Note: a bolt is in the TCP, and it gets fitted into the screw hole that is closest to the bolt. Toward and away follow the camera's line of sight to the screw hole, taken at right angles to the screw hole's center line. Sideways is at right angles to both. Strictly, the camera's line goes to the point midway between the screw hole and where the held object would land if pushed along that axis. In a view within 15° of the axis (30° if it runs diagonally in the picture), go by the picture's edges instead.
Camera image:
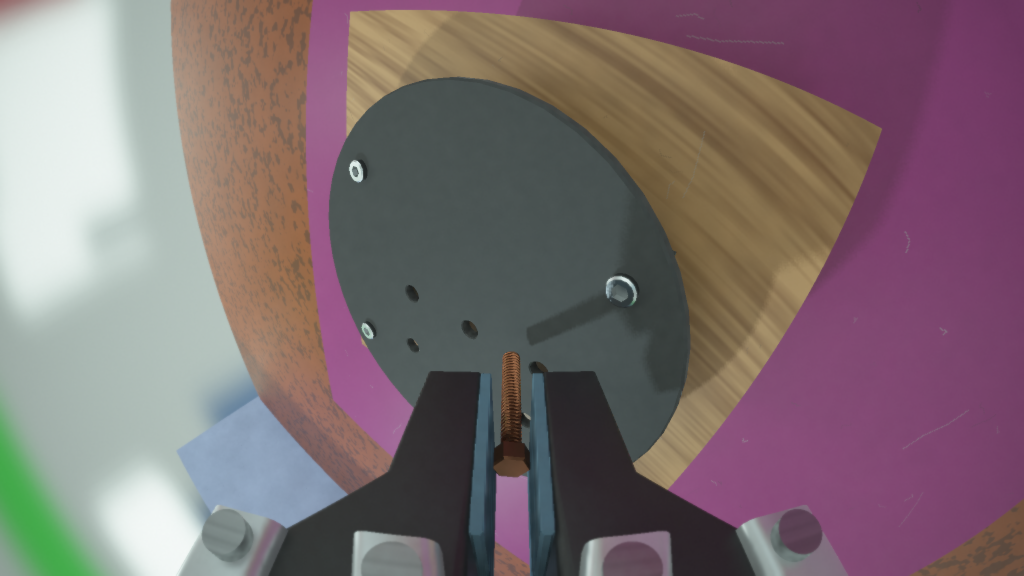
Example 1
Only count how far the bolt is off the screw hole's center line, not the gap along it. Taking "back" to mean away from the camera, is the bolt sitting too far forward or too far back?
too far forward
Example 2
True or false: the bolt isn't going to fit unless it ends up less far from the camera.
False
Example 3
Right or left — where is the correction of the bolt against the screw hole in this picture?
Right
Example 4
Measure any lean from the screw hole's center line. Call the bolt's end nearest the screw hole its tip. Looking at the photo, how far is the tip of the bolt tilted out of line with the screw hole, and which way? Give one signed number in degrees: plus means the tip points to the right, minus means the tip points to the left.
-30°
